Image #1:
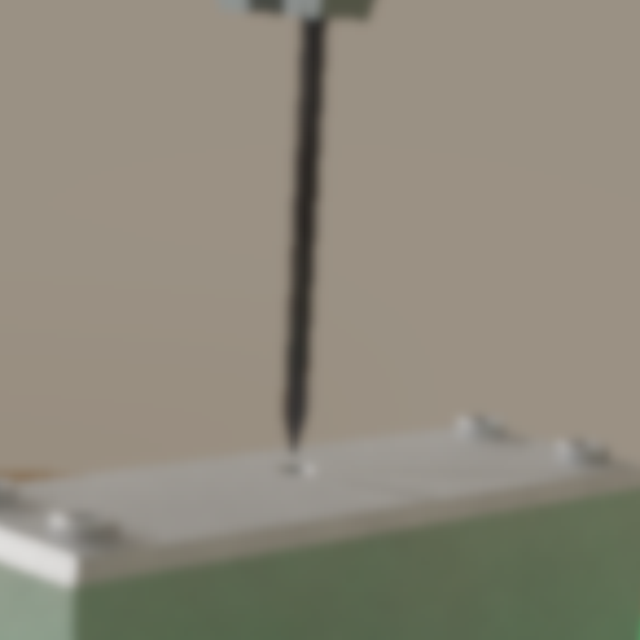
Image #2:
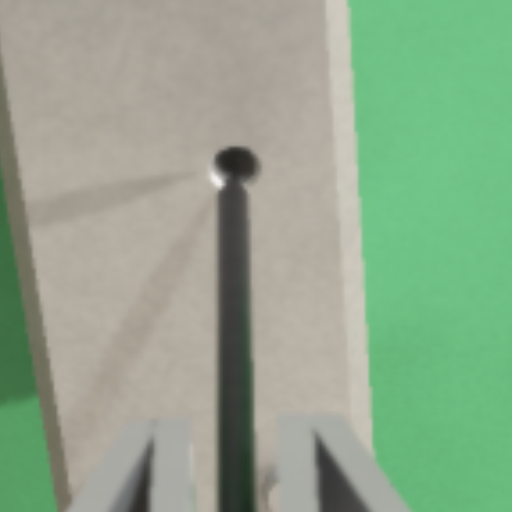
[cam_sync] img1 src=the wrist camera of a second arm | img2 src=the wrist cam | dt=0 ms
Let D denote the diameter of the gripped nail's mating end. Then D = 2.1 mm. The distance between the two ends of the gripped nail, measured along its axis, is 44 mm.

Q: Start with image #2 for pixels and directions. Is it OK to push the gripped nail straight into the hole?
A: Yes. It's lined up and straight, so slide it straight in.
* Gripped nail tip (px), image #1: (293, 455)
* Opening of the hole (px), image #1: (294, 469)
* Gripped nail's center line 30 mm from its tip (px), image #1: (313, 46)
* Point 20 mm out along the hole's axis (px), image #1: (309, 208)
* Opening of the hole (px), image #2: (234, 168)
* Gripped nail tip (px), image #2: (232, 173)
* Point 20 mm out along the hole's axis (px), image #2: (236, 351)
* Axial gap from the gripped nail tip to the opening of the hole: 1.2 mm
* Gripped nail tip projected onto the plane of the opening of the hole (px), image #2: (232, 163)
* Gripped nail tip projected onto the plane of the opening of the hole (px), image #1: (292, 469)
